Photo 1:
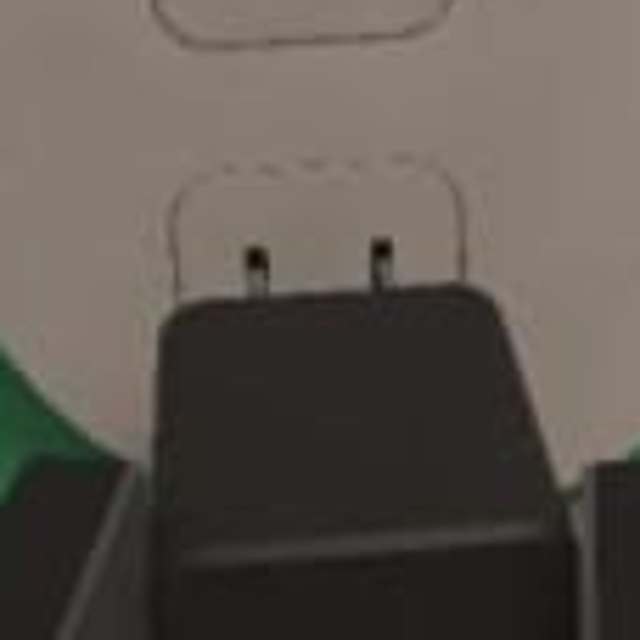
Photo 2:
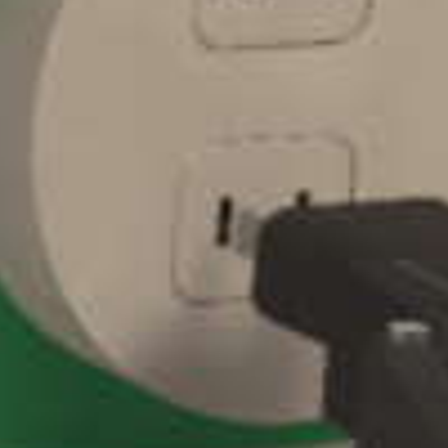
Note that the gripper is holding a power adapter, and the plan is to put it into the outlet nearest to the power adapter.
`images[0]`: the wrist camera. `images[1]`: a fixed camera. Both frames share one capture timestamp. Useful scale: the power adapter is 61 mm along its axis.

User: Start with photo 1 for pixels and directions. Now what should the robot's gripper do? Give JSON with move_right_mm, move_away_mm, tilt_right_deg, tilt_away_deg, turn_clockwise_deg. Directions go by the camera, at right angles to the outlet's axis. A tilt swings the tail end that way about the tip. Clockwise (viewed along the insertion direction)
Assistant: {"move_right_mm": 0.0, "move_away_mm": -0.3, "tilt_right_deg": 0, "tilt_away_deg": 0, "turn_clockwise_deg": 0}
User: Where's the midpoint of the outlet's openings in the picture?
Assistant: (320, 275)
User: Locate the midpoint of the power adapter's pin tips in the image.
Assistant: (322, 292)
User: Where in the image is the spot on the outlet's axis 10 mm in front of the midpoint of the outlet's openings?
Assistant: (326, 317)
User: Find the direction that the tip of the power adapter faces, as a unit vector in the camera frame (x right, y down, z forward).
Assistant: [-0.18, -0.24, 0.95]
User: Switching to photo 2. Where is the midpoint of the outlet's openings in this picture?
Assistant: (263, 218)
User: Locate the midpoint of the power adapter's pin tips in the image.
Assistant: (277, 226)
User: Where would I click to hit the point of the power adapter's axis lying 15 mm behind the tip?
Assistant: (341, 254)
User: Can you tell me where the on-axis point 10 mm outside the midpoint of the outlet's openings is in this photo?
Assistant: (305, 236)
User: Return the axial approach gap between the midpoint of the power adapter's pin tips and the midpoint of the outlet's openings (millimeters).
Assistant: 3.5 mm
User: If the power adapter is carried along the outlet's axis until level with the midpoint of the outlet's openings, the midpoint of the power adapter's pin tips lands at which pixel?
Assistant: (263, 220)
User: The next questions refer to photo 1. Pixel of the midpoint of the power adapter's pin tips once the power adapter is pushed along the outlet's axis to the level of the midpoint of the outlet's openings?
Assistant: (320, 278)
